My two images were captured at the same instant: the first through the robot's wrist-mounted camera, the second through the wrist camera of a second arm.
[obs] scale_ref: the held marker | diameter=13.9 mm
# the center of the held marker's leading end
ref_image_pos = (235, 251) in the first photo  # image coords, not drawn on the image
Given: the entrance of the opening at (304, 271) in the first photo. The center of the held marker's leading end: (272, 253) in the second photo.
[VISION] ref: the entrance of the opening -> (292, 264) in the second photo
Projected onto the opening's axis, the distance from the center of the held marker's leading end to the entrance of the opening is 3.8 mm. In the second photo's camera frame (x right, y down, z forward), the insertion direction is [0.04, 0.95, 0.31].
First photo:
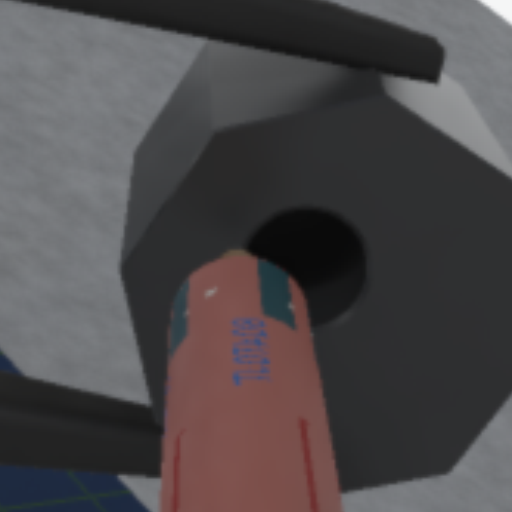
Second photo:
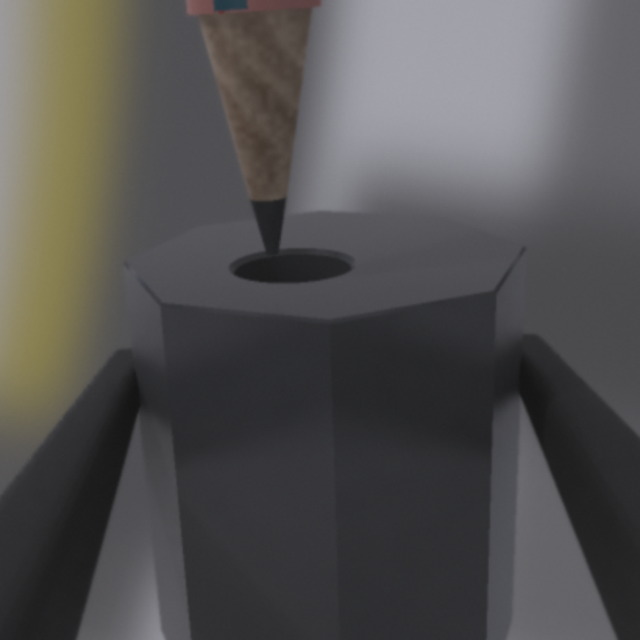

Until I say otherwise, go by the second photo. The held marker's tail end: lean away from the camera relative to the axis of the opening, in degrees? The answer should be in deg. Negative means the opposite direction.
0

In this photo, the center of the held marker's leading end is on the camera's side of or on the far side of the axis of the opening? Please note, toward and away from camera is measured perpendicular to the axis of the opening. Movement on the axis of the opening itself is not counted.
camera's side

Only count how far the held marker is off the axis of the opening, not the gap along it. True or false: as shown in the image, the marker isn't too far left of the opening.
False
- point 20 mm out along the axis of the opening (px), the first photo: (315, 328)
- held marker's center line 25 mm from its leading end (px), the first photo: (239, 319)
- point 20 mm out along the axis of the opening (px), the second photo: (285, 98)
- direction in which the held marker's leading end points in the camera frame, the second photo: [0.06, 0.95, 0.31]
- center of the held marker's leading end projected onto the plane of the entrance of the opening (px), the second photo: (274, 286)
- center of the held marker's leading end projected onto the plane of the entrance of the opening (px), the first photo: (234, 241)
